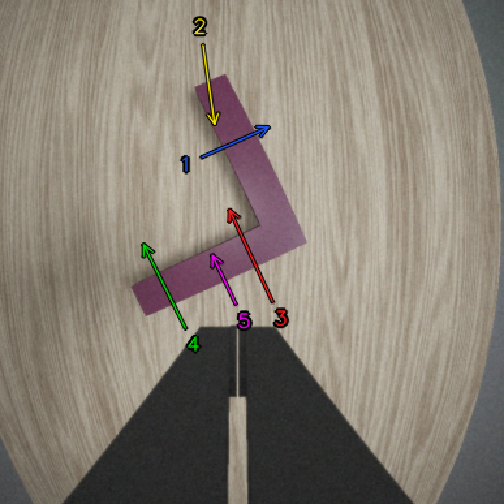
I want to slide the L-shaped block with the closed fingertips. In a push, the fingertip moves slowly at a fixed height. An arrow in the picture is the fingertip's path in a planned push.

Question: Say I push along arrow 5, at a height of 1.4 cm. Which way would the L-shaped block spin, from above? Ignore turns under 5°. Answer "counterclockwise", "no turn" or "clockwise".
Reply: clockwise
